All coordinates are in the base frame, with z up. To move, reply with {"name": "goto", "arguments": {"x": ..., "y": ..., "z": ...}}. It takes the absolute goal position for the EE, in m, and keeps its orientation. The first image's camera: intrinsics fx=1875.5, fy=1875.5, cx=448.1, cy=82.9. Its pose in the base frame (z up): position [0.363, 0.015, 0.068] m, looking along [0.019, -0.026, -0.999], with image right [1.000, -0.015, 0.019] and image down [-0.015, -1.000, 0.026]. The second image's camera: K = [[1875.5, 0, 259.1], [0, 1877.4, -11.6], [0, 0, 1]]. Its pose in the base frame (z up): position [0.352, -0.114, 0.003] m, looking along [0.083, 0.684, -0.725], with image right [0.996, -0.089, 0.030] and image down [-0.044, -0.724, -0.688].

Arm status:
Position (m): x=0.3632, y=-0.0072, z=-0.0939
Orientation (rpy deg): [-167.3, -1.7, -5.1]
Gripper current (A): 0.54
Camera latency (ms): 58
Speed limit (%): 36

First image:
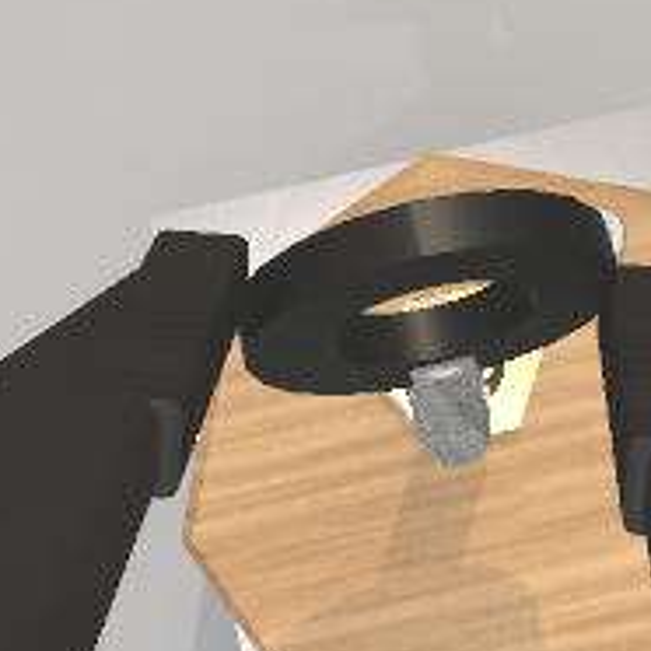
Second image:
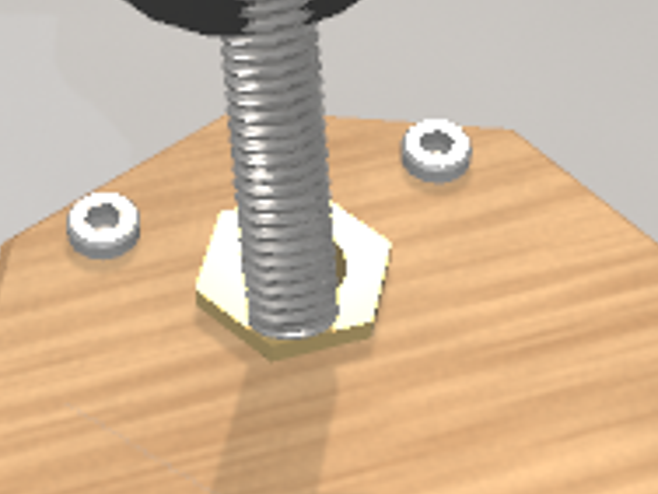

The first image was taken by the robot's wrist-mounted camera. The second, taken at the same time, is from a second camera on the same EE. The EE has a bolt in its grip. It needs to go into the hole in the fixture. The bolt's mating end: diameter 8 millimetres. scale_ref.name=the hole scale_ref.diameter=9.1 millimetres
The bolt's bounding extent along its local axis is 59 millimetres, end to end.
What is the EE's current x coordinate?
0.3632
